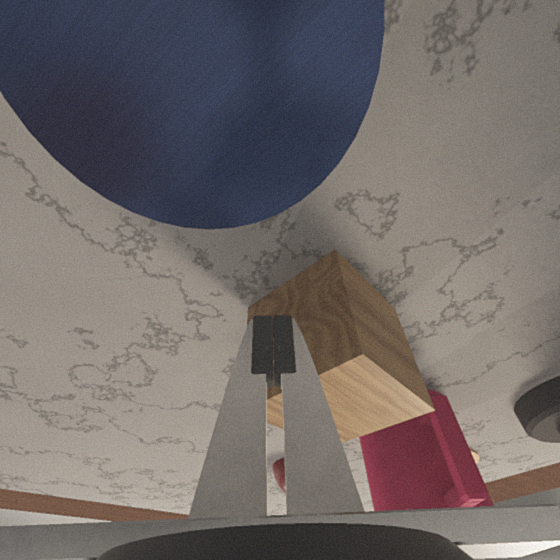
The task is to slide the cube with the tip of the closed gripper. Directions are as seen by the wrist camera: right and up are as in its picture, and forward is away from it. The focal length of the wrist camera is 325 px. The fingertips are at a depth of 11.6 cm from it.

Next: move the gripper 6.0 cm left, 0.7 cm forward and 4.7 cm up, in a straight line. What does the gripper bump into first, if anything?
Nothing
